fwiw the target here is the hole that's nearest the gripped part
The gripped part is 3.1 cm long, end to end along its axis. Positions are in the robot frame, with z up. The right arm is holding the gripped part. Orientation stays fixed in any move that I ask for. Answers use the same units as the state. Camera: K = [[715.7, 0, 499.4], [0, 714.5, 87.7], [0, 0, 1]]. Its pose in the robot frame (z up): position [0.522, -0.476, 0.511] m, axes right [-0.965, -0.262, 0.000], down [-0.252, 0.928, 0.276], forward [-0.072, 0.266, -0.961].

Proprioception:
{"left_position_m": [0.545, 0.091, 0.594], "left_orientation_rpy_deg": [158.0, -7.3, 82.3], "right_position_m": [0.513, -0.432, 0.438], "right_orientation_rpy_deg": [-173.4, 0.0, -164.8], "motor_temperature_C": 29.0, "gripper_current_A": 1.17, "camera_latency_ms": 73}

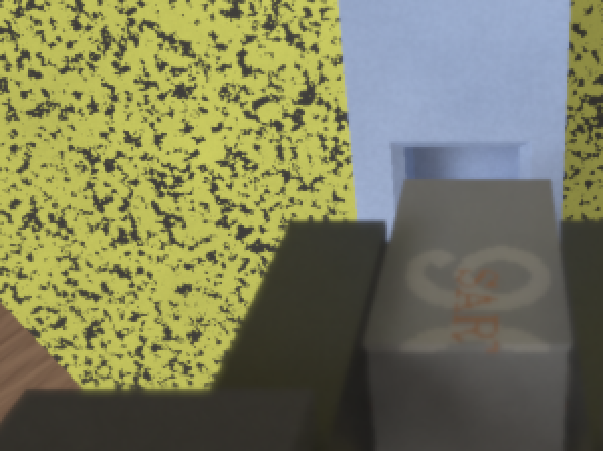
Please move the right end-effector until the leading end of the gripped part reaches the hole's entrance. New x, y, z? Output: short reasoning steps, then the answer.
Now at [0.513, -0.432, 0.438]
Move by [0.002, 0.008, -0.027]
x: 0.513 + 0.002 = 0.515
y: -0.432 + 0.008 = -0.424
z: 0.438 - 0.027 = 0.411
Final answer: [0.515, -0.424, 0.411]
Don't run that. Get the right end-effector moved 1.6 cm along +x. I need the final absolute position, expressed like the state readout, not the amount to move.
[0.529, -0.432, 0.438]
